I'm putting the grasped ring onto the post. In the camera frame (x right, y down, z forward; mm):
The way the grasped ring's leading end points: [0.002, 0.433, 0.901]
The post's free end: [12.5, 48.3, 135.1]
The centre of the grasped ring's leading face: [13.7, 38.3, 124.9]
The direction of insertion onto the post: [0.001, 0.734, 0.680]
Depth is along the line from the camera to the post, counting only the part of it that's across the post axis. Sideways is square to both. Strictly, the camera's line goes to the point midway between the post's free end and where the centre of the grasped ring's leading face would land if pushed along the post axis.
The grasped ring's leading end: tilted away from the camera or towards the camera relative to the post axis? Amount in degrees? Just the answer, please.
Away, 21°
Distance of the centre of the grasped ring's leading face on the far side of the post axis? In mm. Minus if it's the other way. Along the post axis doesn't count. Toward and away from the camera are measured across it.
0
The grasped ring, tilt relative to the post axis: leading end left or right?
Left
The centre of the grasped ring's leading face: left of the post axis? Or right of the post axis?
Right
